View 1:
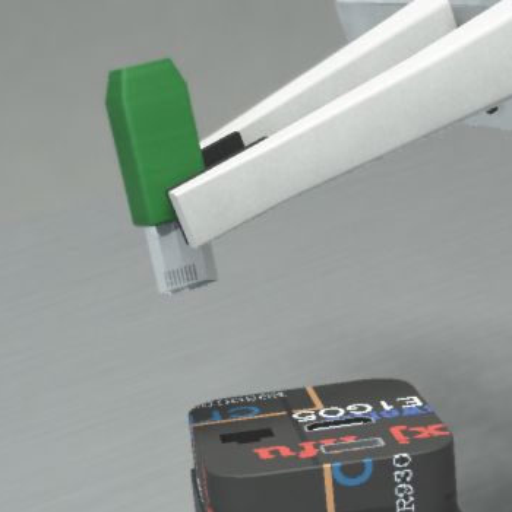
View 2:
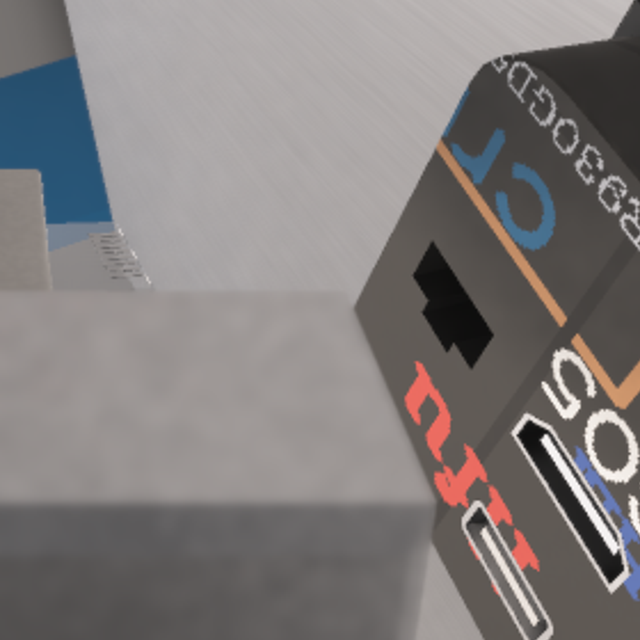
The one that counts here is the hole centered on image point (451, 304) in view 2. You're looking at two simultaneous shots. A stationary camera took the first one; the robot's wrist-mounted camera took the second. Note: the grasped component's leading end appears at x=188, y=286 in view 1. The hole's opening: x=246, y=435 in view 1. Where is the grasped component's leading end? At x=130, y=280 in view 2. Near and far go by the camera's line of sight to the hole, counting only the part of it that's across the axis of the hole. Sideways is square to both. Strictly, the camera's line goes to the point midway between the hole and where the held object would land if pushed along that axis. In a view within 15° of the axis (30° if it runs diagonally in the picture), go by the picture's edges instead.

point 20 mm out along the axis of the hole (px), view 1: x=237, y=349
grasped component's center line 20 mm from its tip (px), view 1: x=168, y=195
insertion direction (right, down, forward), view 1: [0.11, 0.92, 0.37]
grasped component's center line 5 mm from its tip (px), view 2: x=85, y=282
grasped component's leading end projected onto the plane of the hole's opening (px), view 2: x=413, y=225
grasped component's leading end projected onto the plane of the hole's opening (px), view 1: x=206, y=438
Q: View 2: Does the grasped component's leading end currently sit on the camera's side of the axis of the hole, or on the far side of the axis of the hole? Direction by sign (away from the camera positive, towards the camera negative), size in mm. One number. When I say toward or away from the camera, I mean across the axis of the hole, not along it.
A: +3
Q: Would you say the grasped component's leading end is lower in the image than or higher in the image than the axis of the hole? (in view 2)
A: higher
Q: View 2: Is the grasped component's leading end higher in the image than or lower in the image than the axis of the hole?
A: higher
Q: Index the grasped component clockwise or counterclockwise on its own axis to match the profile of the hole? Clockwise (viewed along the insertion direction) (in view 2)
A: clockwise
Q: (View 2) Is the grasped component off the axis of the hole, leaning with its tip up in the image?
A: no
